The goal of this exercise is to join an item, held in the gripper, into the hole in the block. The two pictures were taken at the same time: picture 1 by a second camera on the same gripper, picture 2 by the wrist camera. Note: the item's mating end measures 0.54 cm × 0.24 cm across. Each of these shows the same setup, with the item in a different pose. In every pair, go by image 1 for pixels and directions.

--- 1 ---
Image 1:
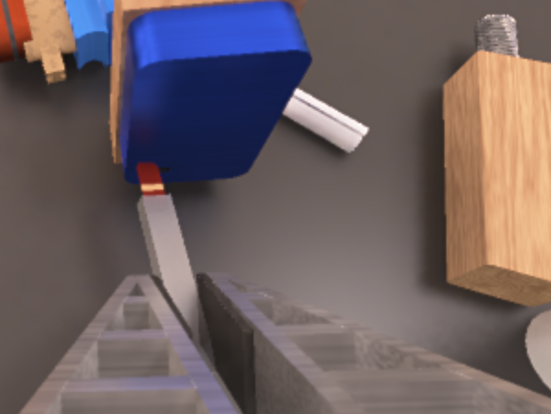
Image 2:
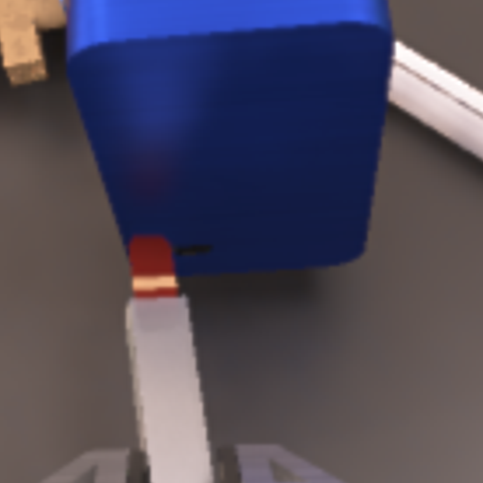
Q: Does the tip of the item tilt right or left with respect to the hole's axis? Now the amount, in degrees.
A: left, 6°

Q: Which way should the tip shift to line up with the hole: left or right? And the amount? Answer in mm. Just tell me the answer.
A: right, 3.6 mm

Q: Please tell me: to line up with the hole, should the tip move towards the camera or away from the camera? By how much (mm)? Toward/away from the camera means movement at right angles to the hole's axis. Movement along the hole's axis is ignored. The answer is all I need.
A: away, 11.7 mm
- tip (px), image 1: (144, 164)
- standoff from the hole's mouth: 2.7 mm

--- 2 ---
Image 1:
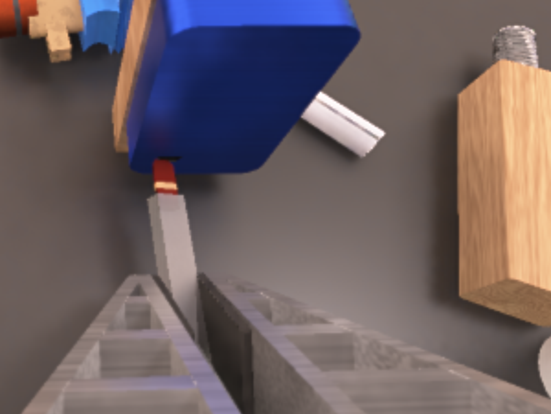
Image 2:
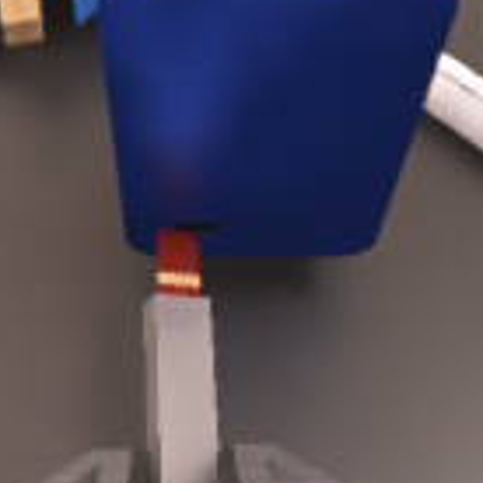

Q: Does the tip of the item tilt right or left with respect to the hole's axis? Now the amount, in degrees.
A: left, 2°

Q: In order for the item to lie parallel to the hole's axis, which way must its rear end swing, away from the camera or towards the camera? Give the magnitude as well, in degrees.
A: towards, 4°

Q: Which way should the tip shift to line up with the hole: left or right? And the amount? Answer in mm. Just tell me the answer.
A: right, 2.3 mm

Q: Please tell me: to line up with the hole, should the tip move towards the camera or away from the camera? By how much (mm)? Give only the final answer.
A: away, 2.2 mm
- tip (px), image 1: (159, 161)
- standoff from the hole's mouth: 1.4 mm

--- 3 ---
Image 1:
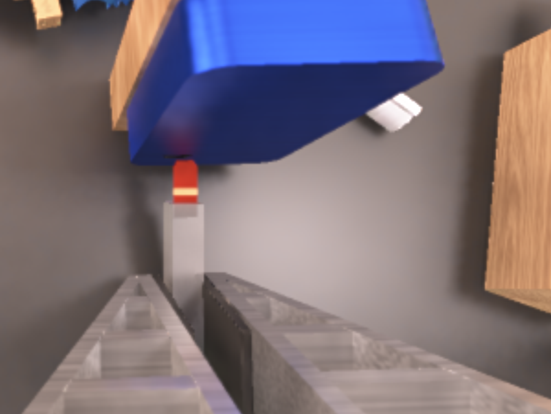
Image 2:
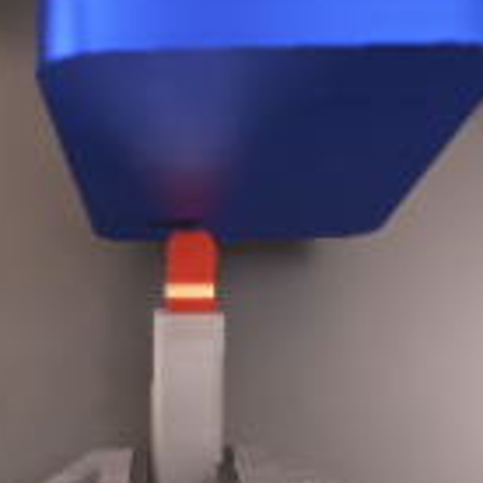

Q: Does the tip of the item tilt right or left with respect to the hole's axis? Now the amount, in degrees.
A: right, 6°

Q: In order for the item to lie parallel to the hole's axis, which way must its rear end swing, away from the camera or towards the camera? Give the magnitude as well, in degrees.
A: towards, 17°

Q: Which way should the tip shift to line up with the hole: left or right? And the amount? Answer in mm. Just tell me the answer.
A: left, 1.4 mm

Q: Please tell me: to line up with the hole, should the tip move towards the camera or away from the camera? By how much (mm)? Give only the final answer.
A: towards, 2.1 mm
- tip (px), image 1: (183, 160)
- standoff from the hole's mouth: 0.4 mm

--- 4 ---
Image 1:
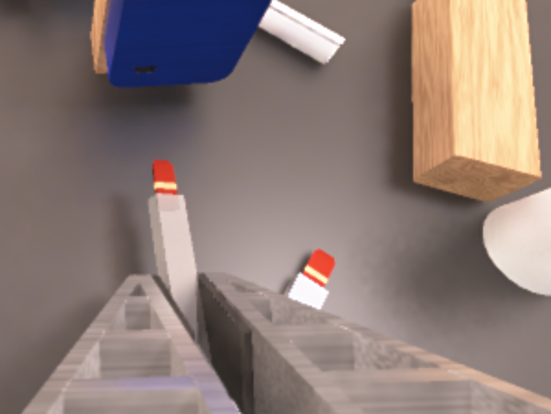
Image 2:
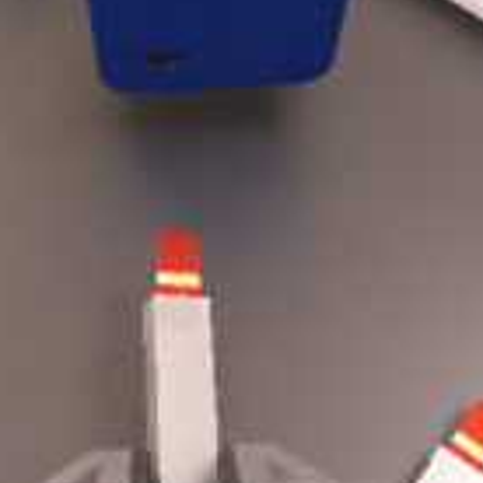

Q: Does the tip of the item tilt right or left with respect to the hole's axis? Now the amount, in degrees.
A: right, 1°

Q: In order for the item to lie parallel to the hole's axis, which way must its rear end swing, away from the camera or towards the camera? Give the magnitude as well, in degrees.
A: 0°

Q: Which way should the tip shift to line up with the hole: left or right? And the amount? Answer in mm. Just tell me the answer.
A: right, 0.3 mm

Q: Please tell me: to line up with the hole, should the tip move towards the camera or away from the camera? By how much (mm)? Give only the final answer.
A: towards, 1.3 mm
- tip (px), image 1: (159, 161)
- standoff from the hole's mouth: 25.1 mm

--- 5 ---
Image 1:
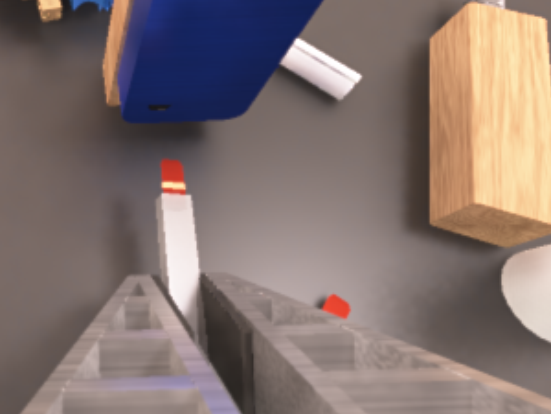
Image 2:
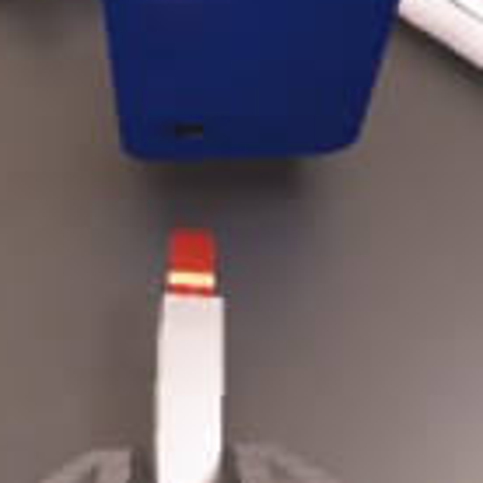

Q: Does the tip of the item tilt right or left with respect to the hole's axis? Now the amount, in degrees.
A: right, 4°

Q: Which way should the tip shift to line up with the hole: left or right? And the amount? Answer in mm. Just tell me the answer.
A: left, 0.5 mm

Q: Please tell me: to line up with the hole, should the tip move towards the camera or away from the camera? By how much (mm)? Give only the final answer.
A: away, 2.0 mm
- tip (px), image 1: (169, 160)
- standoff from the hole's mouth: 15.6 mm

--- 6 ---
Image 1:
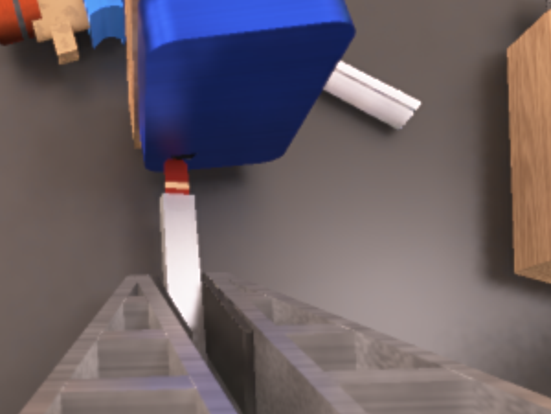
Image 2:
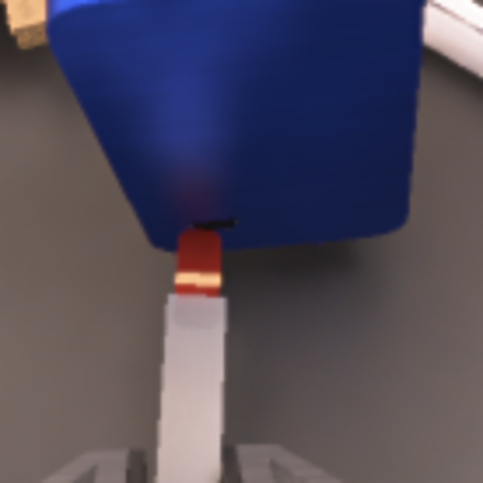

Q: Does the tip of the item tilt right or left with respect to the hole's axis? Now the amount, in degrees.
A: right, 6°

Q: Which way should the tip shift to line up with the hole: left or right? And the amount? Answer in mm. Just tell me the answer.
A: right, 2.2 mm

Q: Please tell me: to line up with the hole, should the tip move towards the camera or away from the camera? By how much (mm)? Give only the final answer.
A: towards, 0.8 mm
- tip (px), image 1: (174, 160)
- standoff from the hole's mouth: 0.3 mm
